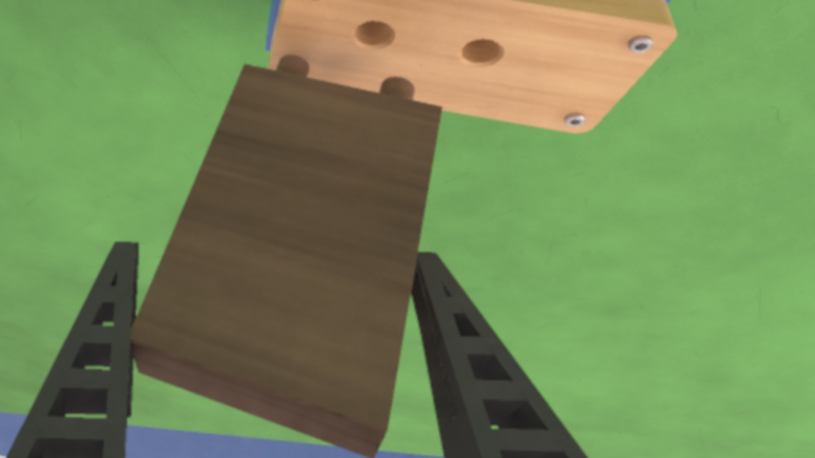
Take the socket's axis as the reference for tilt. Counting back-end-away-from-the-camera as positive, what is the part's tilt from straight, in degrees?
-4 degrees
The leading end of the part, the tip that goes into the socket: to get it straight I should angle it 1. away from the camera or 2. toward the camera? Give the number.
2
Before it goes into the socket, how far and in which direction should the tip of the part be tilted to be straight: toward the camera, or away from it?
4° toward the camera
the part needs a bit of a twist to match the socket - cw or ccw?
cw
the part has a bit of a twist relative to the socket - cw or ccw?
ccw
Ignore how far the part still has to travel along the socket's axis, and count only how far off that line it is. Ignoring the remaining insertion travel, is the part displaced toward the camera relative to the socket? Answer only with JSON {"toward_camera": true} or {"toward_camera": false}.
{"toward_camera": false}
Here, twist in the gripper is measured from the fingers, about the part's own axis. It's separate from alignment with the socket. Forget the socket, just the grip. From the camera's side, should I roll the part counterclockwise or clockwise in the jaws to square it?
clockwise
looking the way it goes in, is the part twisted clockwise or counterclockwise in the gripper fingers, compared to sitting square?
counterclockwise
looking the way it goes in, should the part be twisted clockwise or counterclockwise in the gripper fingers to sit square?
clockwise
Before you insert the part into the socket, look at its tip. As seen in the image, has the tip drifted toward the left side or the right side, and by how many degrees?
The right side, 10 degrees
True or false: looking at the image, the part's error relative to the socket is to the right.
False
